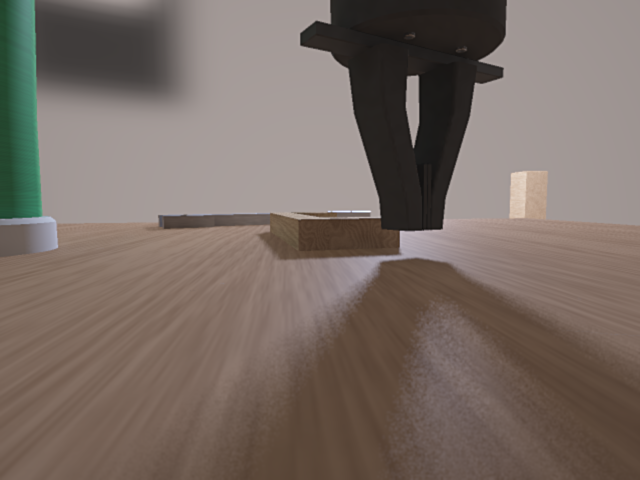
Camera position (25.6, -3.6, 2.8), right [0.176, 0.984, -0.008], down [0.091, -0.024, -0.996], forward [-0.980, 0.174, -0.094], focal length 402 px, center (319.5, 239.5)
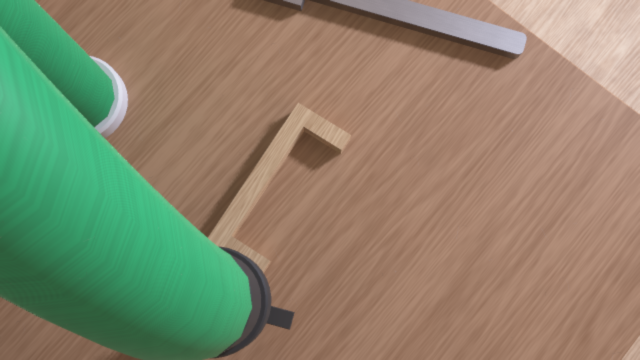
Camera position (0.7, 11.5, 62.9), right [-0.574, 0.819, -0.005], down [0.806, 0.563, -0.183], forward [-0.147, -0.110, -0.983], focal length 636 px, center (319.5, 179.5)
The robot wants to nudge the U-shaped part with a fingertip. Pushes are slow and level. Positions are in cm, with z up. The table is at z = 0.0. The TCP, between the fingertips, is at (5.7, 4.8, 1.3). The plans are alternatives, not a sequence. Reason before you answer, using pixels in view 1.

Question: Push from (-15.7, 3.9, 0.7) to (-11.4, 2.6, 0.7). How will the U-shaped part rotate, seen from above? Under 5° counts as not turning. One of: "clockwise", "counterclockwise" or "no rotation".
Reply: Center of mass: (305, 226)
Path: (321, 222) to (315, 225)
Looking along the push, its line passes 0.1 cm right of the center of mass.
That leaves almost no lever to turn it.
Answer: no rotation

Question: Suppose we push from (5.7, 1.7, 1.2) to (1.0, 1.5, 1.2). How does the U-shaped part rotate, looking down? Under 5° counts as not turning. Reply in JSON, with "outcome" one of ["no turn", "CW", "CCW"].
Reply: Center of mass: (305, 226)
Path: (354, 232) to (332, 227)
Looking along the push, its line passes 0.4 cm right of the center of mass.
That leaves almost no lever to turn it.
Answer: {"outcome": "no turn"}

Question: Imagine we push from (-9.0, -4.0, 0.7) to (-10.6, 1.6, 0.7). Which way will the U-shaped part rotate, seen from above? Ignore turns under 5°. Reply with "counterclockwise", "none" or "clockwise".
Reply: Center of mass: (305, 226)
Path: (244, 227) to (307, 225)
Looking along the push, its line passes 4.7 cm left of the center of mass.
Pushing on the left turns it clockwise.
Answer: clockwise

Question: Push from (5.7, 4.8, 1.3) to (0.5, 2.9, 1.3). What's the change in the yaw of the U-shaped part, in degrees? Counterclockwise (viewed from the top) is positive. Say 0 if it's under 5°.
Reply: Center of mass: (305, 226)
Path: (411, 229) to (351, 224)
Looking along the push, its line passes 0.1 cm left of the center of mass.
That leaves almost no lever to turn it.
Answer: 0

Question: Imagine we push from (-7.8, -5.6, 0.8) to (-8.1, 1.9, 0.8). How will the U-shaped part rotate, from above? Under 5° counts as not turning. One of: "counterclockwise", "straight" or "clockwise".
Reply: Center of mass: (305, 226)
Path: (223, 227) to (314, 225)
Looking along the push, its line passes 2.6 cm left of the center of mass.
Pushing on the left turns it clockwise.
Answer: clockwise
